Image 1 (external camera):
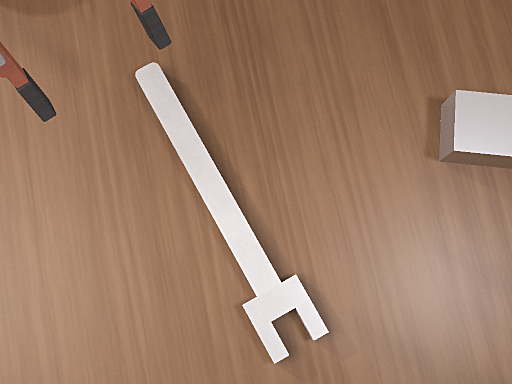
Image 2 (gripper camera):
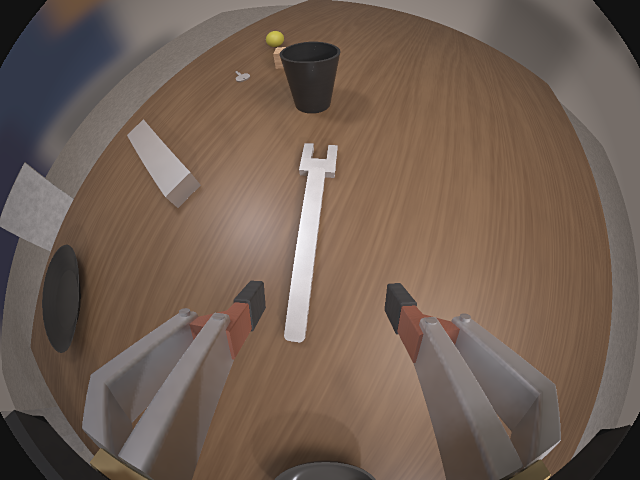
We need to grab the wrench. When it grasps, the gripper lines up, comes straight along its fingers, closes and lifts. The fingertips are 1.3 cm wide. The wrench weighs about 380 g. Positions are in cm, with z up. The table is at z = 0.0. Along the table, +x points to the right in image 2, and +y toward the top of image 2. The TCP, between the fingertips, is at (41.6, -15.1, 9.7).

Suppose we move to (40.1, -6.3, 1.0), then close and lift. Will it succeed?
Yes.
